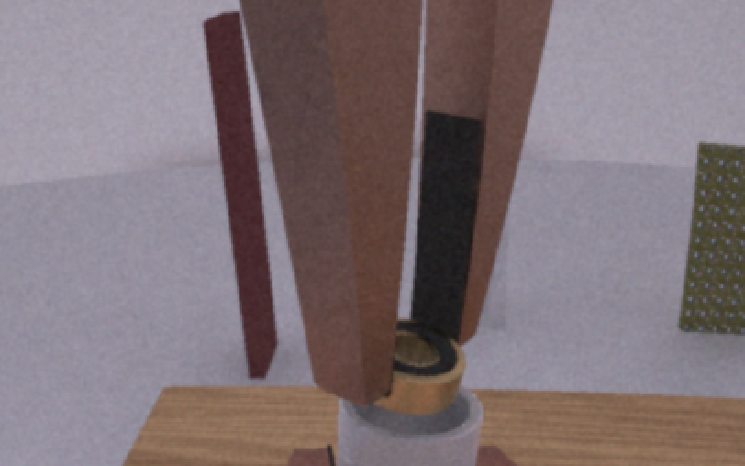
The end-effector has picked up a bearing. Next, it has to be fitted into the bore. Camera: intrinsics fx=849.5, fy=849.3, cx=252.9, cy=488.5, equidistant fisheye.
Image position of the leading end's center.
[400, 379]
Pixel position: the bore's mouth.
[411, 402]
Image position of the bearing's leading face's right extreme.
[456, 392]
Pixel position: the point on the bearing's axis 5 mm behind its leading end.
[408, 351]
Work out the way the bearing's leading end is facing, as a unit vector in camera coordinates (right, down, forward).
[-0.12, 0.74, 0.66]
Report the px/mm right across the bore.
6.6
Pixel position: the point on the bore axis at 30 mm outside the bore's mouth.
[426, 212]
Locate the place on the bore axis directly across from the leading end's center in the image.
[413, 379]
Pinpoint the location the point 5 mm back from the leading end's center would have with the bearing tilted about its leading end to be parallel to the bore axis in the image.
[403, 349]
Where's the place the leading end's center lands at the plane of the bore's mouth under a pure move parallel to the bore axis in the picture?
[398, 402]
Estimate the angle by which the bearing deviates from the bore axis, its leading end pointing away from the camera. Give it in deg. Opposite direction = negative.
+5
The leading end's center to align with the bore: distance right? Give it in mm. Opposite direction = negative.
+1.9
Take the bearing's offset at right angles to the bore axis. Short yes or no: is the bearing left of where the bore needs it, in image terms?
Yes
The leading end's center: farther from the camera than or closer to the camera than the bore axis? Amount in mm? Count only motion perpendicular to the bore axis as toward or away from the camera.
Closer, 0.5 mm
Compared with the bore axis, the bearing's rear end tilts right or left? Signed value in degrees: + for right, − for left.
+9
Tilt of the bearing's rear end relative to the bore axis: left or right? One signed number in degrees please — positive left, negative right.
-9
